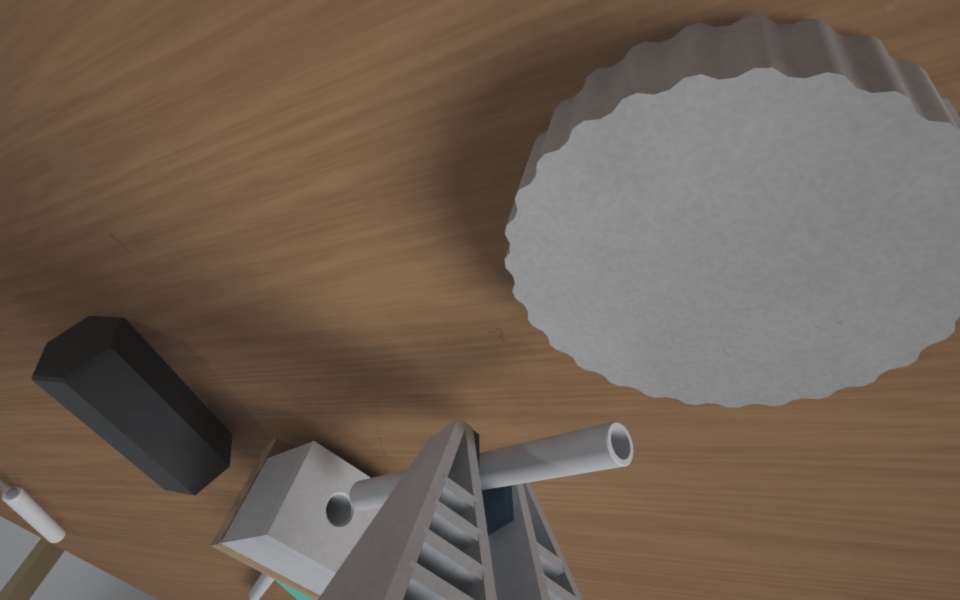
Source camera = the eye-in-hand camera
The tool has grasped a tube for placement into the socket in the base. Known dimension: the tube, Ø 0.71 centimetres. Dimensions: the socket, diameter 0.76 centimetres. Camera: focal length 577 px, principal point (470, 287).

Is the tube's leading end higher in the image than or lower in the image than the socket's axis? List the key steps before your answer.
Tip at (361, 495), socket at (339, 509)
Gap along the axis ≈ 9.7 mm
Pushed straight in, it lands at (341, 499)
Its miss has a component of 9.2 px up in the image
Scale that way ≈ 4.02 px/mm
Offset = 9.2 / 4.02 = 2.3 mm
So: Higher
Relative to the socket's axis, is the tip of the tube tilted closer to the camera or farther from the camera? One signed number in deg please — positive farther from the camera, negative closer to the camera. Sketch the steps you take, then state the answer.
If it were straight, the tube would be seen about 33° from end-on
It's seen about 32° from end-on
Its tail end leans 33 - 32 = 1° closer to the camera, so its tip points farther from the camera
So: 1
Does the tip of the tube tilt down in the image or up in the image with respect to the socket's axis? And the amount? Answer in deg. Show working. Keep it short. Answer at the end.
Tip at (361, 495)
50 mm back along its center line: (497, 467)
If it were straight, that would be at (502, 463)
The difference has a component of 3.7 px down in the image
At about 5.35 px/mm, that's 3.7 / 5.35 = 0.7 mm
Its tail end leans asin(0.7 / 50) = 1° that way, so its tip points up in the image
So: 1 degree up
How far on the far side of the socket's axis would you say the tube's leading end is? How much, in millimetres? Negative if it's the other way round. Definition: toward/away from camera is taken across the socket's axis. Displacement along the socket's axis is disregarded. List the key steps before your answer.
Tip at (361, 495), socket at (339, 509)
Gap along the axis ≈ 9.7 mm
Pushed straight in, it lands at (341, 499)
Its miss has a component of 2.7 px farther from the camera
Scale that way ≈ 3.38 px/mm
Offset = 2.7 / 3.38 = 0.8 mm
So: 0.8
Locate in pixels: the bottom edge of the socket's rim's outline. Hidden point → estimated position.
(341, 524)
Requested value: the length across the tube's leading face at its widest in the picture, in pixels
30
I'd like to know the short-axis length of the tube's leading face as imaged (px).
24
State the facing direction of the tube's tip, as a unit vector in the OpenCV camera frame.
[-0.66, 0.35, 0.67]
